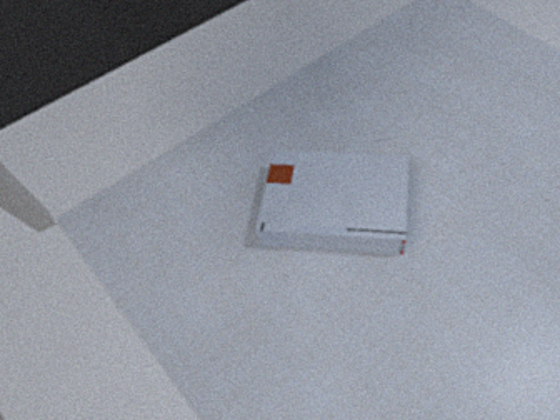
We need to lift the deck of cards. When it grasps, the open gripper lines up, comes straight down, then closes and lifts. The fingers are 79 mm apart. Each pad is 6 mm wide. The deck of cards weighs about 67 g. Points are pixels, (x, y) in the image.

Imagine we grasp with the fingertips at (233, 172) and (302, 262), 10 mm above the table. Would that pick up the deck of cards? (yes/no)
no
